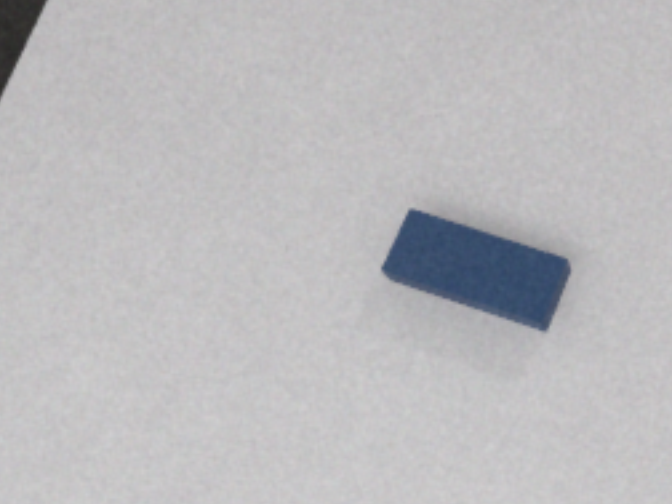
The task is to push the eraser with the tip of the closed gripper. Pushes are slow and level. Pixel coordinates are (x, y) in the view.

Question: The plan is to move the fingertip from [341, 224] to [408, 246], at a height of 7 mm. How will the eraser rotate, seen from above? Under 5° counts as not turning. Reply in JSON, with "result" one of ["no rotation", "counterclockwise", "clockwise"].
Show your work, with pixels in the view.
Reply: In the view, it goes mostly right.
The center of mass is at [477, 269].
The push's line passes through the center of mass.
Pushing right, through the center of mass, slides it with almost no turn.
Answer: {"result": "no rotation"}
